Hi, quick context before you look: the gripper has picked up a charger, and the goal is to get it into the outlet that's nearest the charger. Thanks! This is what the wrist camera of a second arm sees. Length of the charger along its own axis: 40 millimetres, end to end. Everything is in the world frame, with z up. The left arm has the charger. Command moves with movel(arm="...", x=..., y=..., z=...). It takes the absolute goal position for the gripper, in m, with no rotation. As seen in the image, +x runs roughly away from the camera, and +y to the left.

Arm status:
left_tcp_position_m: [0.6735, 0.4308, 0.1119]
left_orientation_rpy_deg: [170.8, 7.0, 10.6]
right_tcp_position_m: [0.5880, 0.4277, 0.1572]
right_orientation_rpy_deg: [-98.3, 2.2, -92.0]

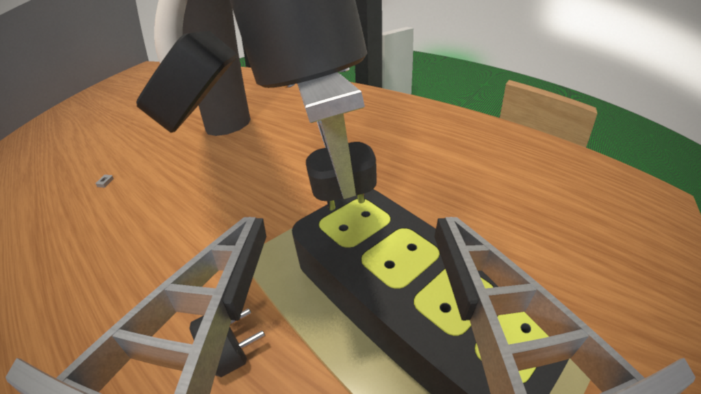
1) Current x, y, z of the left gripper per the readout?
[0.6735, 0.4308, 0.1119]

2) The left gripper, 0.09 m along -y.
movel(arm="left", x=0.6735, y=0.3408, z=0.1119)

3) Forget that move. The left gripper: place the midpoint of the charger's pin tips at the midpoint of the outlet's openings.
movel(arm="left", x=0.6713, y=0.4261, z=0.1000)
